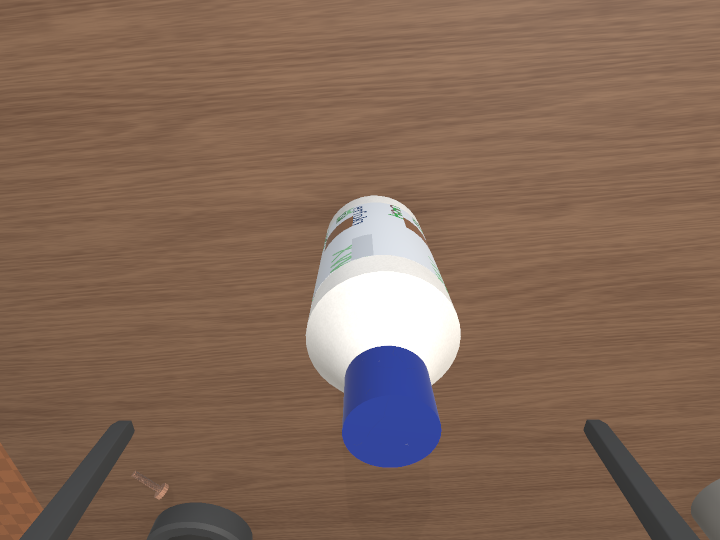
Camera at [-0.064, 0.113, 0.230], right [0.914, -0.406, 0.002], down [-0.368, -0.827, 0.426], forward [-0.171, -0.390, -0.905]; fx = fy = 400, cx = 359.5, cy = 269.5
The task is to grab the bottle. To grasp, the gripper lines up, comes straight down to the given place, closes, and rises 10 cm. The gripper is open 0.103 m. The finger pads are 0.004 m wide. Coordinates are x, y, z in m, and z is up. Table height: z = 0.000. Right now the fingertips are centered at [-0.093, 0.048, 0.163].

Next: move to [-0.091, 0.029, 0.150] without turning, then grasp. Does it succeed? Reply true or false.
false
